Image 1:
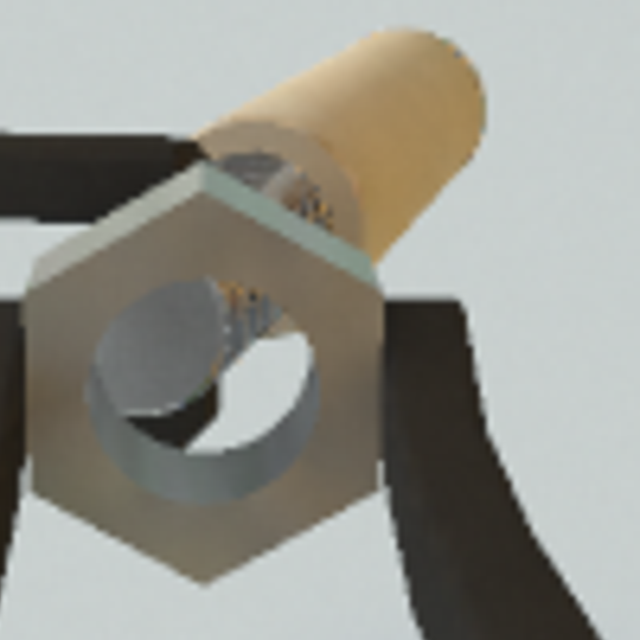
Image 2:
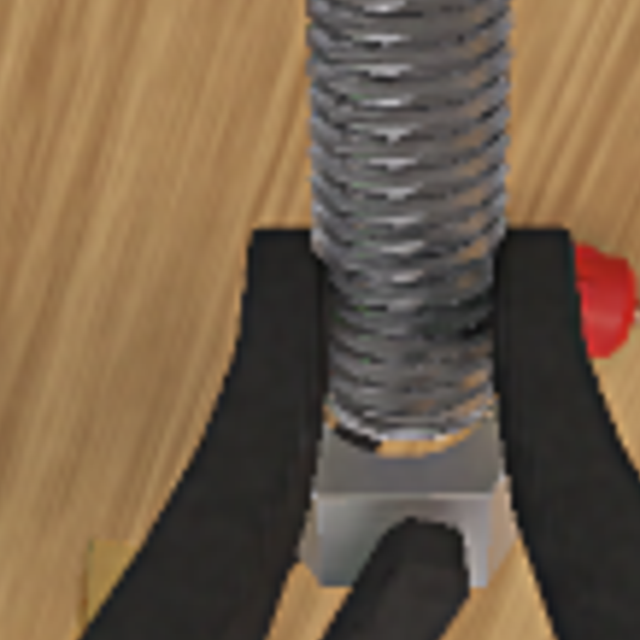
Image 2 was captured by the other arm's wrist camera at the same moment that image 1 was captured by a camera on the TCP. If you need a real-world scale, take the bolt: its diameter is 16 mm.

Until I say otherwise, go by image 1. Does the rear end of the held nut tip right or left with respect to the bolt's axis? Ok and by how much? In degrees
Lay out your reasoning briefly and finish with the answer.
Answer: Leading end at (203, 348)
10 mm back along its center line: (203, 380)
If it were straight, that would be at (170, 379)
The difference has a component of 32.4 px right
At about 13.15 px/mm, that's 32.4 / 13.15 = 2.5 mm
Its rear end leans asin(2.5 / 10) = 14° that way, so its leading end points left
Final answer: right, 14°
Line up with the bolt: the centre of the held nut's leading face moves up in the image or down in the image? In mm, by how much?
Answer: up, 0.5 mm
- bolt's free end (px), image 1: (133, 325)
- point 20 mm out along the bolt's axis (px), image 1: (57, 386)
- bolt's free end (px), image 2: (409, 388)
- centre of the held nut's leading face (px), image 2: (402, 380)
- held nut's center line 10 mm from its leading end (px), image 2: (401, 448)
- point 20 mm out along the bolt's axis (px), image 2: (409, 566)
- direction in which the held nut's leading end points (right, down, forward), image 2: [0.01, -0.66, -0.75]
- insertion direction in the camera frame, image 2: [0.00, -0.83, -0.56]
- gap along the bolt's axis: 4.2 mm
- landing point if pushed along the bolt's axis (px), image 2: (402, 341)
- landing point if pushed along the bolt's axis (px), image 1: (216, 336)
